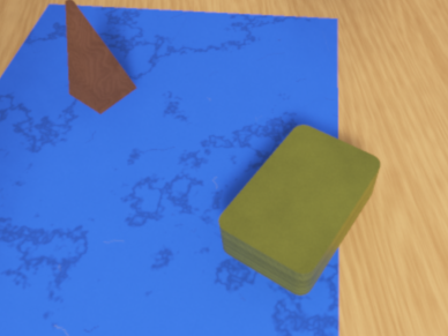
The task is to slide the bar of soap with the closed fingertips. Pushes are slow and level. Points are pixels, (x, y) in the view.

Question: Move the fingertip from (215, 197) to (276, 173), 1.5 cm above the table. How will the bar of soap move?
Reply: It slides, and turns clockwise by about 15° (seen from above).
